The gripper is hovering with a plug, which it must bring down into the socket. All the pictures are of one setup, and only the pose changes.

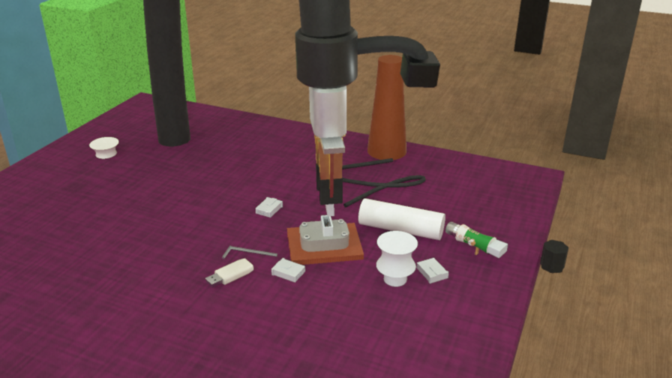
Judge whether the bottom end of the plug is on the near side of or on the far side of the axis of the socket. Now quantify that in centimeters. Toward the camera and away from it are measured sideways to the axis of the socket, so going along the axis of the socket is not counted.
Far side, 0.02 cm
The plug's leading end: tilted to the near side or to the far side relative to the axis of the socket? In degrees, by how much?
0°
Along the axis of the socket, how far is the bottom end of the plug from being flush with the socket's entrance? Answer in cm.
1.21 cm

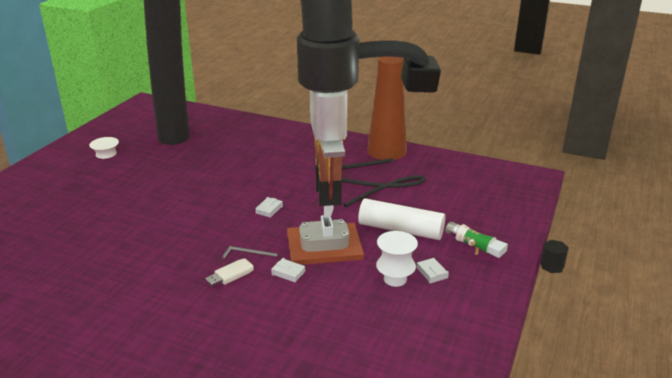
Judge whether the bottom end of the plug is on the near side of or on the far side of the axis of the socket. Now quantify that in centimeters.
Far side, 0.27 cm
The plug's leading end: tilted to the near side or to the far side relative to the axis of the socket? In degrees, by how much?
Near side, 2°
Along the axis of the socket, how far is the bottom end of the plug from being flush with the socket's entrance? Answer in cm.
0.87 cm

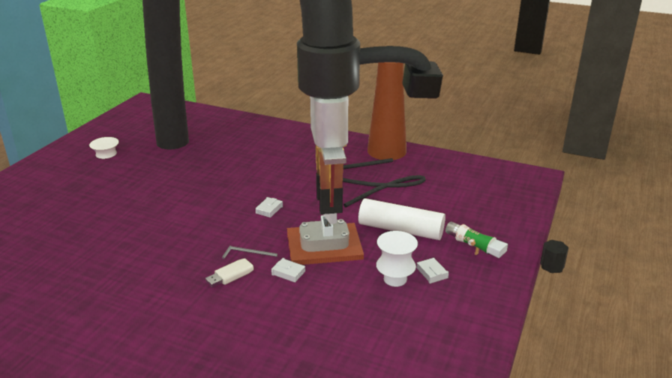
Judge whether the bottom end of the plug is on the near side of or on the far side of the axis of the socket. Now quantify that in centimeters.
Near side, 0.48 cm
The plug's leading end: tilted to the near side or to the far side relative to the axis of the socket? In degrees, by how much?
Far side, 10°
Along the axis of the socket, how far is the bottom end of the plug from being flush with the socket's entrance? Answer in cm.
0.71 cm

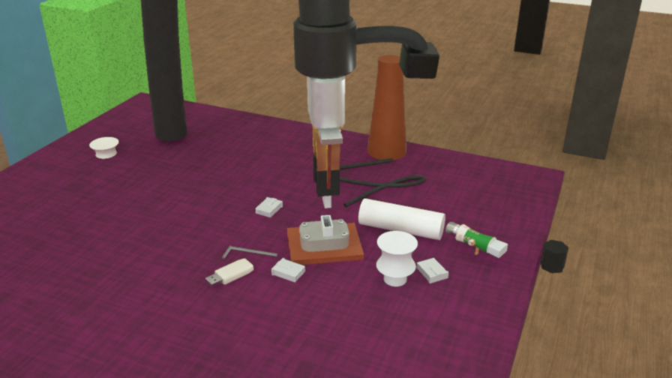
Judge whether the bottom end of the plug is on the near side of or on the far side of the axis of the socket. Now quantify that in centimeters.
0.00 cm
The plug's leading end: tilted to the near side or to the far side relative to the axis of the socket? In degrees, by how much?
0°
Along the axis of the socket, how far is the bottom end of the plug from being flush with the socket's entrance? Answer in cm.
2.18 cm

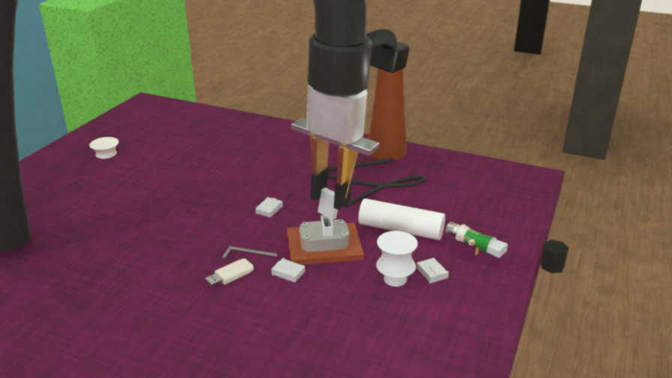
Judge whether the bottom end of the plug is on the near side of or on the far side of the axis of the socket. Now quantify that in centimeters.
Far side, 0.01 cm
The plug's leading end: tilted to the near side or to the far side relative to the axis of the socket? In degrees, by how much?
Near side, 2°
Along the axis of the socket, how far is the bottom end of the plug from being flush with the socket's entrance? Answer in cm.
0.74 cm
